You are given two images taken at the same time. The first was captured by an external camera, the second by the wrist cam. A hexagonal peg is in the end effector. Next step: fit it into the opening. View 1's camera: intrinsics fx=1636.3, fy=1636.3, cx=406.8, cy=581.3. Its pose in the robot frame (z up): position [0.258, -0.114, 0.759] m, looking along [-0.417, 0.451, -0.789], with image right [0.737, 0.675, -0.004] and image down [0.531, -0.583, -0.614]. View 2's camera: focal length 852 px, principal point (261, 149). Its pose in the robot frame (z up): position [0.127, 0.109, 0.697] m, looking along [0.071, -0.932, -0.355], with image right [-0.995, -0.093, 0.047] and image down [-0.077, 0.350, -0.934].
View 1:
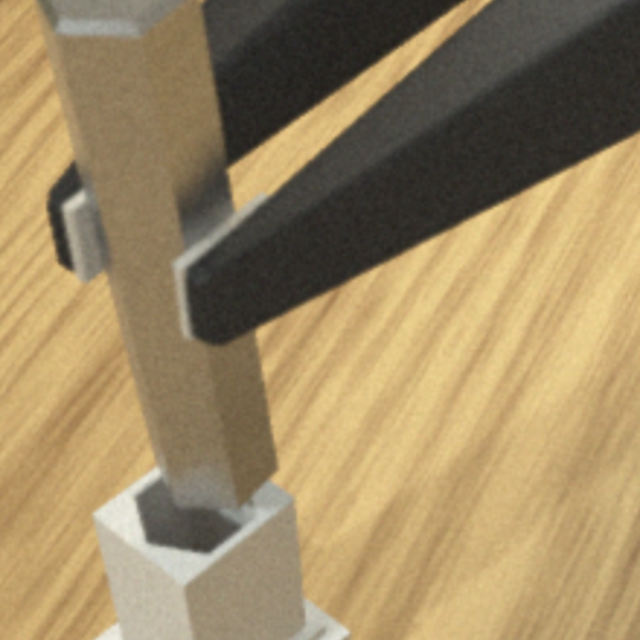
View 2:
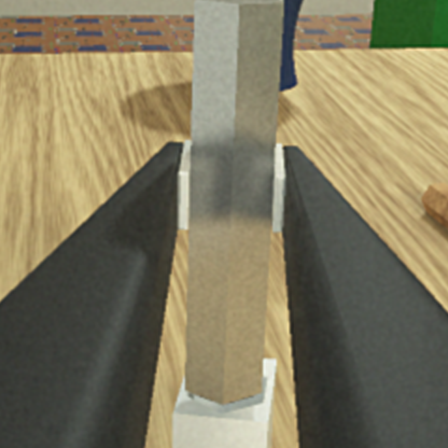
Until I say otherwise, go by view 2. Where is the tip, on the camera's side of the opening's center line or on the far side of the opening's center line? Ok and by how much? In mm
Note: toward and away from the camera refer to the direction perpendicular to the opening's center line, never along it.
Camera's side, 4.5 mm

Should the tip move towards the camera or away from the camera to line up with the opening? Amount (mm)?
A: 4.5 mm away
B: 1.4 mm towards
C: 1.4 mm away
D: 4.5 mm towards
A

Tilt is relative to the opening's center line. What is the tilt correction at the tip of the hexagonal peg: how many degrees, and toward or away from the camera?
3° away from the camera

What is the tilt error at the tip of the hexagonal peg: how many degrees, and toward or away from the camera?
3° toward the camera

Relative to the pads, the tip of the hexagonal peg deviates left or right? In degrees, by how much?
0°

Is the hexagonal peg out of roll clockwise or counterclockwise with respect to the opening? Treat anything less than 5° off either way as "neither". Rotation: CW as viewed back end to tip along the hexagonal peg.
Counterclockwise

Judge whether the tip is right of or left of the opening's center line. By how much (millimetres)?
Left, 0.8 mm

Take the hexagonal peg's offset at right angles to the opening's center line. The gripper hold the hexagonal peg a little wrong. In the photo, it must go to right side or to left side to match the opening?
Right side

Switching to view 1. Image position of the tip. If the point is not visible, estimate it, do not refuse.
(217, 469)

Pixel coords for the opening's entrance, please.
(194, 506)

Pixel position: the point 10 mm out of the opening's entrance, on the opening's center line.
(185, 454)

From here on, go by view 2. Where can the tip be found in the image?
(223, 383)

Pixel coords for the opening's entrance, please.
(227, 385)

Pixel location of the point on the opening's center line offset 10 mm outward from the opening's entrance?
(229, 341)

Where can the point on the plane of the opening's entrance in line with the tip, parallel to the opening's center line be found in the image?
(222, 399)

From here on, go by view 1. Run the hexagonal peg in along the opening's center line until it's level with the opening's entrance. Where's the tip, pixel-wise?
(220, 488)
